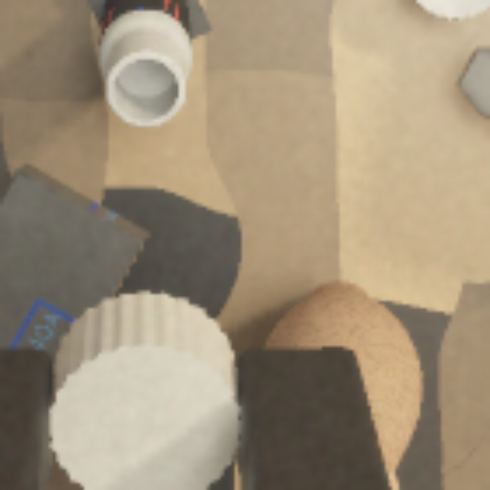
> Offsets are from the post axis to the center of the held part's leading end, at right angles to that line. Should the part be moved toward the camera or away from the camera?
toward the camera
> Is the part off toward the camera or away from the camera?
away from the camera
